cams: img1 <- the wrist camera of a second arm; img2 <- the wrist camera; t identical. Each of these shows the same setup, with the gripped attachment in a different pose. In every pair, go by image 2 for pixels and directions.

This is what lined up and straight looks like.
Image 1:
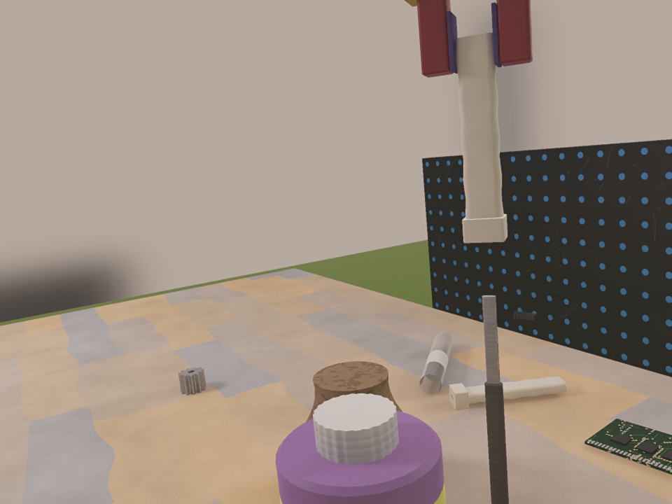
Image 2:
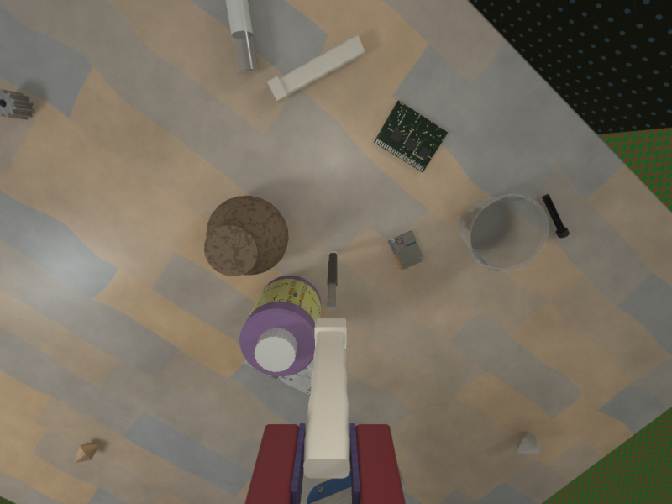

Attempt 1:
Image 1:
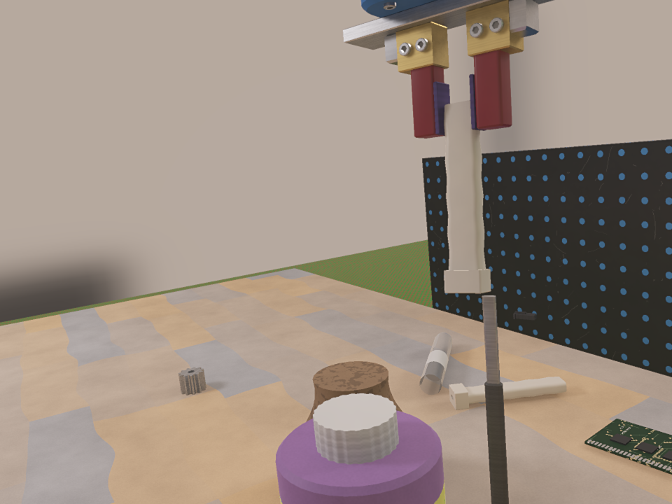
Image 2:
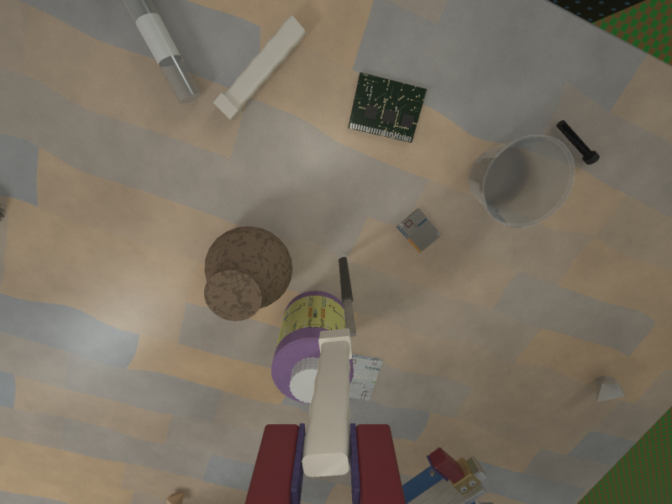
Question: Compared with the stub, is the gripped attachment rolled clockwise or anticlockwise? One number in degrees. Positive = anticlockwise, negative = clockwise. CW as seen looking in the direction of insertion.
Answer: -11
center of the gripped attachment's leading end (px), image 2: (336, 340)
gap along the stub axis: 1.5 mm

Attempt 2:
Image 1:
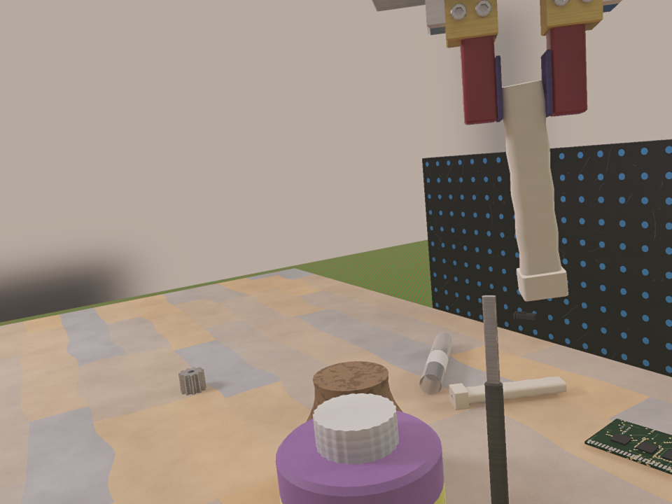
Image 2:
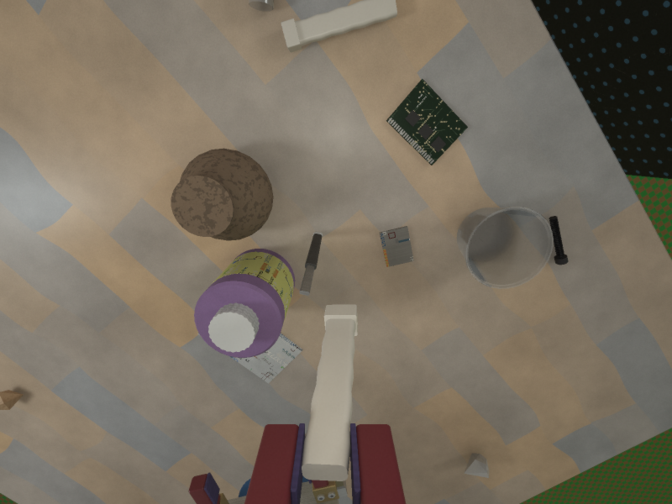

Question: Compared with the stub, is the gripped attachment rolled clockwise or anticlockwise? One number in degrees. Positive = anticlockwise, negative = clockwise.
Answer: 15
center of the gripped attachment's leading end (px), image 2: (342, 314)
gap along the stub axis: 3.0 mm

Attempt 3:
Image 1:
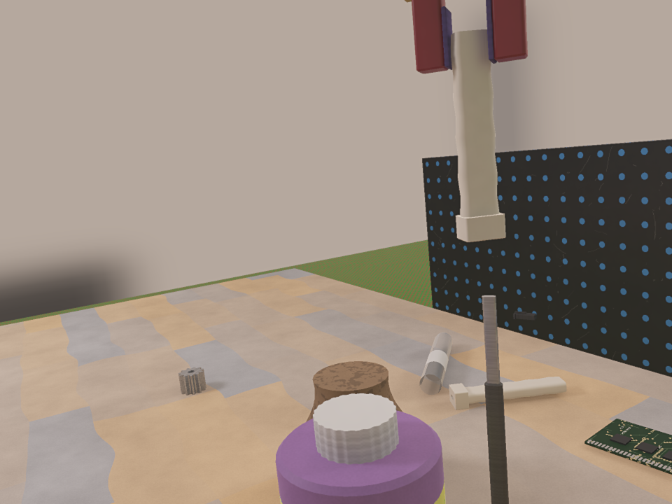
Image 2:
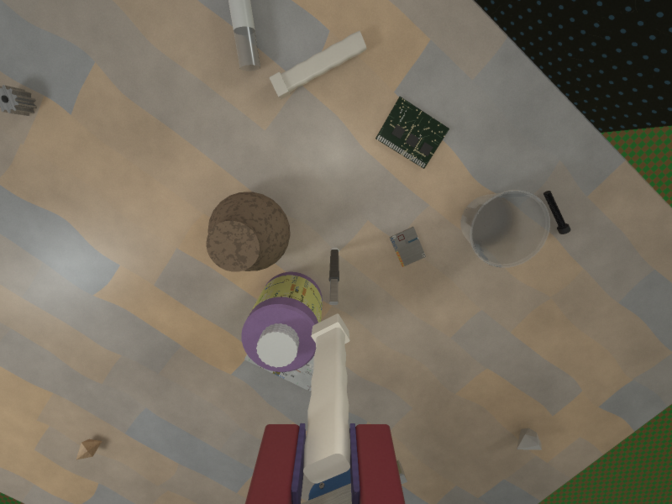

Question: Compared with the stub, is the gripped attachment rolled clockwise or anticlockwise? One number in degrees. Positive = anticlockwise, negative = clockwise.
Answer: 29
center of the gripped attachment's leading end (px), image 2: (330, 328)
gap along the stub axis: 24.2 mm

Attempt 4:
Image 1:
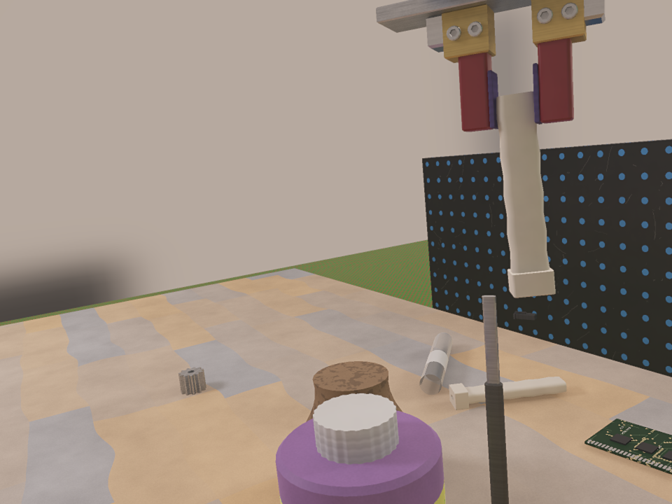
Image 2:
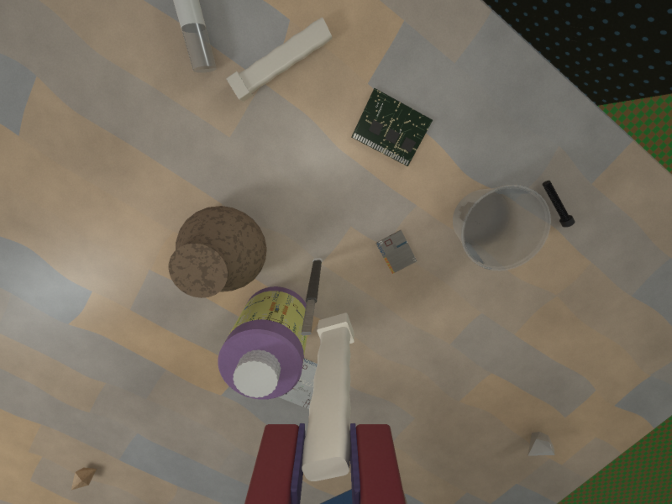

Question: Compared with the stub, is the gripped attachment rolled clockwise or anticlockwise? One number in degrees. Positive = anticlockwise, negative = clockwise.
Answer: 15
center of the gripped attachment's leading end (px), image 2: (336, 326)
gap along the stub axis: 0.6 mm

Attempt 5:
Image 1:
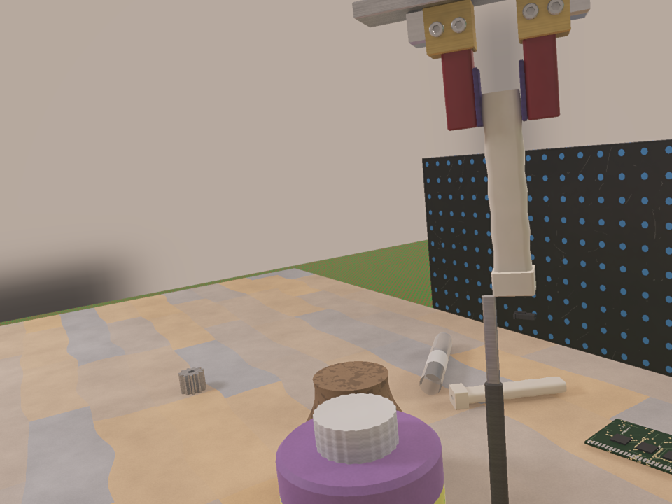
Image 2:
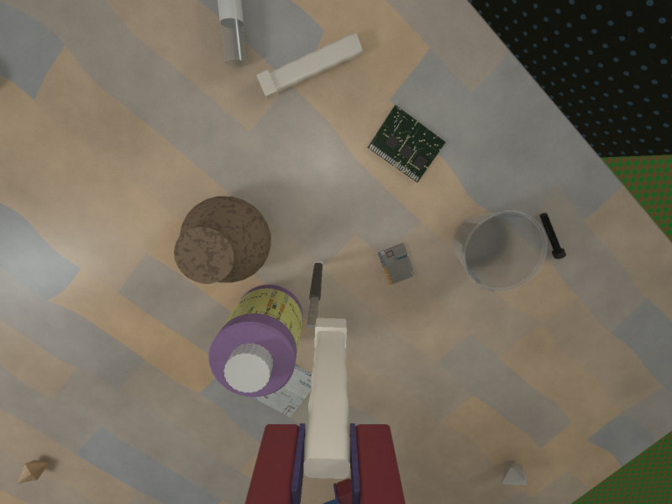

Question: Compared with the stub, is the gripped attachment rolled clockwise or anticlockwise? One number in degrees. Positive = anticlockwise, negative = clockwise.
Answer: 1
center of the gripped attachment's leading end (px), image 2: (330, 328)
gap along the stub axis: 1.7 mm
